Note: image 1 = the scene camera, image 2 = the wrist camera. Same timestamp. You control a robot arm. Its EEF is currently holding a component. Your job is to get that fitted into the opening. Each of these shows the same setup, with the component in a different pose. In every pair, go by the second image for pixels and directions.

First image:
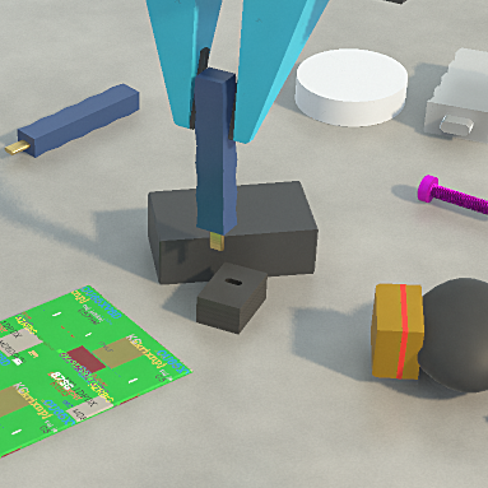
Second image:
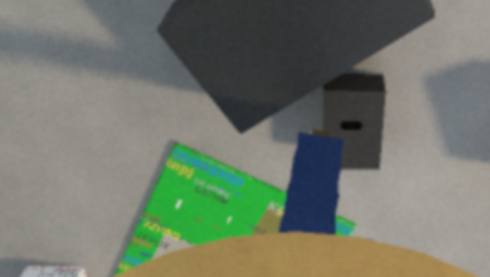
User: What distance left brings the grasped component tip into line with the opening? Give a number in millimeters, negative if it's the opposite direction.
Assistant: -8.9

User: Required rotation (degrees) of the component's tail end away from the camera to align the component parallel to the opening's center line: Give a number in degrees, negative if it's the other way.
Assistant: 1

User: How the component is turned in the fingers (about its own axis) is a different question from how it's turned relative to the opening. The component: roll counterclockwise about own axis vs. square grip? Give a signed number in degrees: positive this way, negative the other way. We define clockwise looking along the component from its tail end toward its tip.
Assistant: -8

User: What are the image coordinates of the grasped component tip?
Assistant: (321, 133)

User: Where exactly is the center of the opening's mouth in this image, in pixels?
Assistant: (351, 125)

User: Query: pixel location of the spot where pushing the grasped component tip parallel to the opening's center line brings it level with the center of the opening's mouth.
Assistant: (321, 115)

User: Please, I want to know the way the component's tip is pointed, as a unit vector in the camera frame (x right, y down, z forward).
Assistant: [0.08, -0.61, 0.79]

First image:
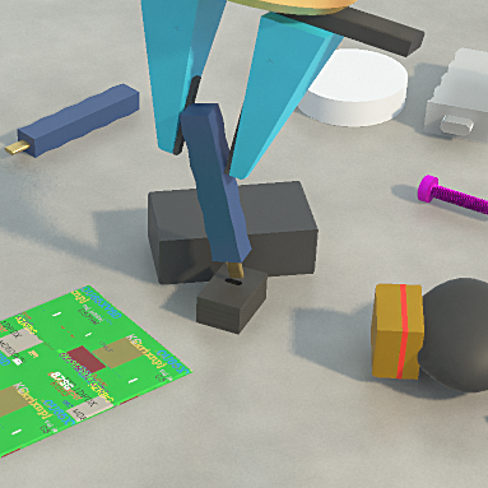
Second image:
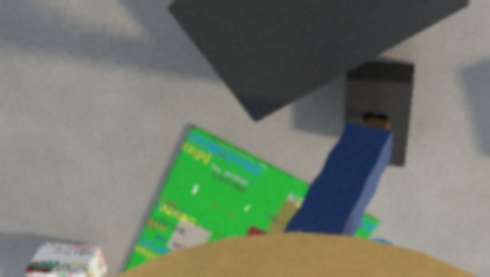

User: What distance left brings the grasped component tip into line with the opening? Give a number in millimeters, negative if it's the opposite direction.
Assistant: 1.2

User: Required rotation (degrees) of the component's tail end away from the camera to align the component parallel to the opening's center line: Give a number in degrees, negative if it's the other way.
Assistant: -4

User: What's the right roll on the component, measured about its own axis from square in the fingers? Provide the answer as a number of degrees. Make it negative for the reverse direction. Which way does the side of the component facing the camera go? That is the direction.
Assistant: -1

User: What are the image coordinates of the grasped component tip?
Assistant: (379, 122)

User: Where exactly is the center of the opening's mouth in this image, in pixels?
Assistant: (375, 118)

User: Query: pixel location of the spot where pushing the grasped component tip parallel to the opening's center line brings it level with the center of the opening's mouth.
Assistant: (379, 117)

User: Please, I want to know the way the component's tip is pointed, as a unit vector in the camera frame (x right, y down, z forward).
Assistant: [0.35, -0.66, 0.67]
